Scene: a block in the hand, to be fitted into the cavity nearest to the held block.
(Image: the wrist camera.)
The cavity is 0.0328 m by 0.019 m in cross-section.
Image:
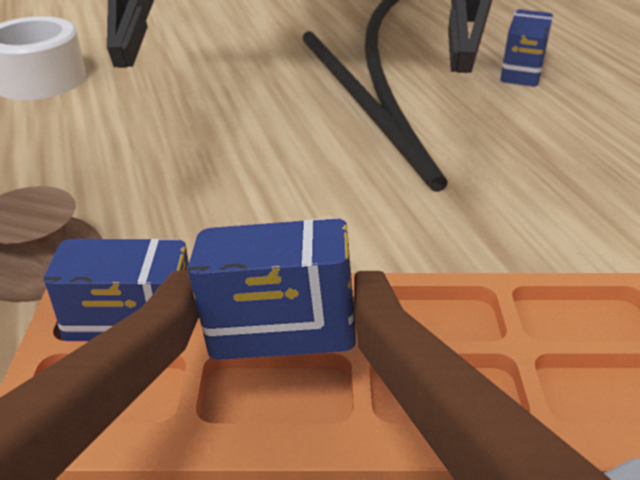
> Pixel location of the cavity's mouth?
(276, 386)
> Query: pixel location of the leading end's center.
(283, 330)
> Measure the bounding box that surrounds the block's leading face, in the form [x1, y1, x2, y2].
[206, 301, 356, 361]
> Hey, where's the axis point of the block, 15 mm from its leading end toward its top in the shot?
(273, 270)
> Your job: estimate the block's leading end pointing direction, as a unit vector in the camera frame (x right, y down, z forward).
[0.09, 0.85, 0.53]
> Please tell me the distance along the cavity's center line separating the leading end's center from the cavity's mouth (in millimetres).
14
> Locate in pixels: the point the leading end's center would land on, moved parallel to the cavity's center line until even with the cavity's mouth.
(285, 377)
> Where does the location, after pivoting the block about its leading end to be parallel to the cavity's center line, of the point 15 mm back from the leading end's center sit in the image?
(280, 274)
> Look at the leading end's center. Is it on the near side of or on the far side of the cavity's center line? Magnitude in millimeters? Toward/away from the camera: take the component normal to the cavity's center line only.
2 mm to the far side
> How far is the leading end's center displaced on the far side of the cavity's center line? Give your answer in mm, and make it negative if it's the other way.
2
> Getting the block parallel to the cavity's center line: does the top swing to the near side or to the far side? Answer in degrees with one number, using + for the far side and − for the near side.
-6
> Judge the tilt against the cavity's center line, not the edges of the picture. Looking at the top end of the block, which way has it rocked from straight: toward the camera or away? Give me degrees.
Away from the camera, 6°
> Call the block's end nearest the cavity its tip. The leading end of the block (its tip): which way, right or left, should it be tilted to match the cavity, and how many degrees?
Left, 5°
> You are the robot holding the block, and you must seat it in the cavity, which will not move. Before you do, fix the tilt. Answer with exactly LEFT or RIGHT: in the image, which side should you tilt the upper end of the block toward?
RIGHT
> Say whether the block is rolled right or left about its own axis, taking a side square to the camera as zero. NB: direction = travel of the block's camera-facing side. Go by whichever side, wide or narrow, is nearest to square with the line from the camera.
left
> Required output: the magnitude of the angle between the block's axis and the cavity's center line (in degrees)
7
